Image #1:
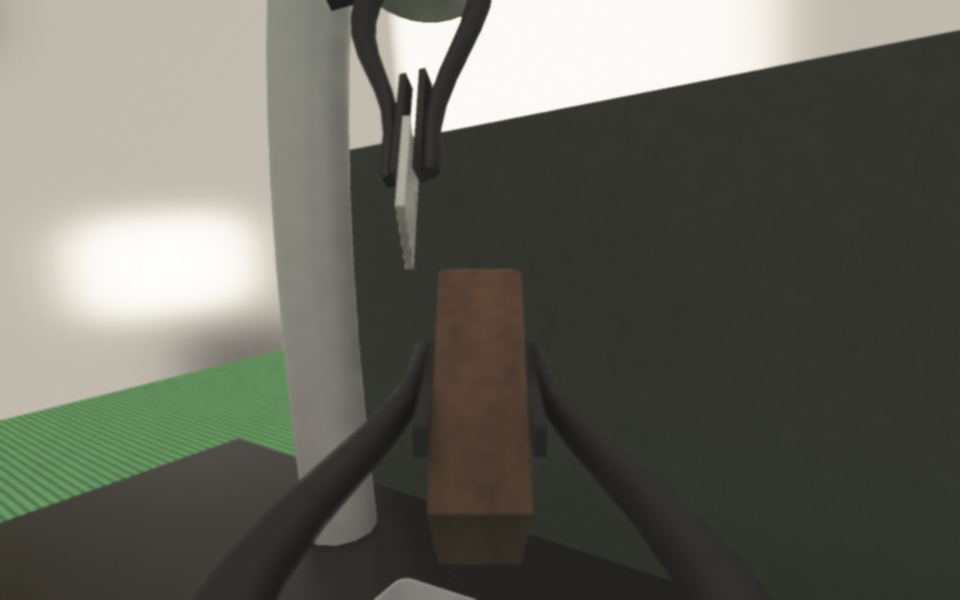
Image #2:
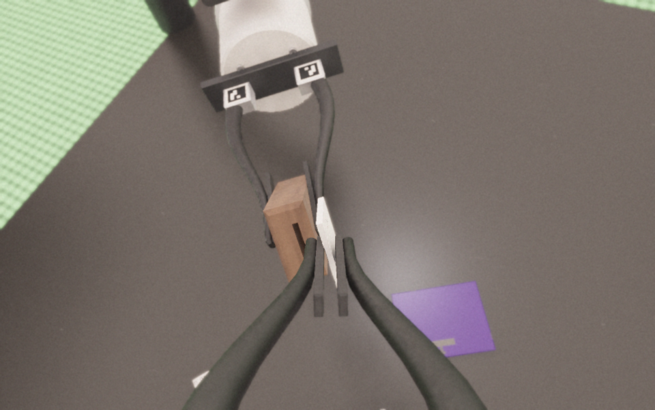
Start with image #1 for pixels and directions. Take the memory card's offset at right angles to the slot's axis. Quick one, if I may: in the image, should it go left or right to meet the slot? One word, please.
right
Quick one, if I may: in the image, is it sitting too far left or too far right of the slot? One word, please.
left
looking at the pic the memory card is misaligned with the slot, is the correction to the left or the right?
to the right
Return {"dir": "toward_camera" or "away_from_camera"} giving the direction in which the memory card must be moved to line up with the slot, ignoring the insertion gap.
{"dir": "away_from_camera"}
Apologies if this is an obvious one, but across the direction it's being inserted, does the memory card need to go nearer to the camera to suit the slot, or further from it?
further
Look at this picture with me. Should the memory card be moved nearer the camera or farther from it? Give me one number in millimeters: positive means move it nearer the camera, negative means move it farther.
-10.5 mm
